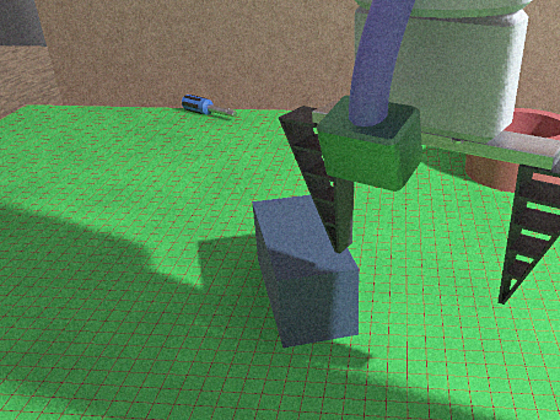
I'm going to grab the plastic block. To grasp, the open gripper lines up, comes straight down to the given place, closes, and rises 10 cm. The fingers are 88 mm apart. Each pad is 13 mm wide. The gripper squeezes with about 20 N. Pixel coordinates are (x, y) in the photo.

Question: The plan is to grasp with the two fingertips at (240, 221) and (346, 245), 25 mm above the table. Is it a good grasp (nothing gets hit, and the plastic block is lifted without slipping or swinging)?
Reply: No
